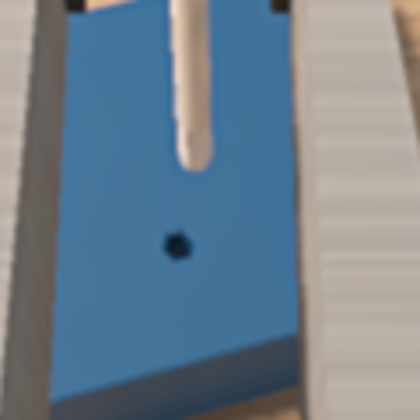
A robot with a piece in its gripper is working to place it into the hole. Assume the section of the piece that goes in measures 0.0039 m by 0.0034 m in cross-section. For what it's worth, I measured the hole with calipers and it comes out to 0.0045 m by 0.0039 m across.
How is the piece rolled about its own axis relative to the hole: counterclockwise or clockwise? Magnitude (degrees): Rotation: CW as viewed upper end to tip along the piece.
Unclear from this view: probably between 30° clockwise and 1° counterclockwise. A closer look or another angle would help.

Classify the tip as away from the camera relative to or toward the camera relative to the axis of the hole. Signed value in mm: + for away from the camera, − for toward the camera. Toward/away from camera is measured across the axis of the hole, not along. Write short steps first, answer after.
Tip at (195, 158), hole at (179, 244)
Gap along the axis ≈ 38.1 mm
Pushed straight in, it lands at (201, 290)
Its miss has a component of 46.4 px toward the camera
Scale that way ≈ 6.86 px/mm
Offset = 46.4 / 6.86 = 6.8 mm
Answer: -6.8

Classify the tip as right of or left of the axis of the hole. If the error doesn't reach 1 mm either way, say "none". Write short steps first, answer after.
Tip at (195, 158), hole at (179, 244)
Gap along the axis ≈ 38.1 mm
Pushed straight in, it lands at (201, 290)
Its miss has a component of 19.2 px right
Scale that way ≈ 7.01 px/mm
Offset = 19.2 / 7.01 = 2.7 mm
Answer: right
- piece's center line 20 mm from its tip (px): (192, 72)
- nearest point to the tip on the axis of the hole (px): (171, 110)
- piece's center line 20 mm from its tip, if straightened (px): (192, 73)
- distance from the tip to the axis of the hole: 7.3 mm
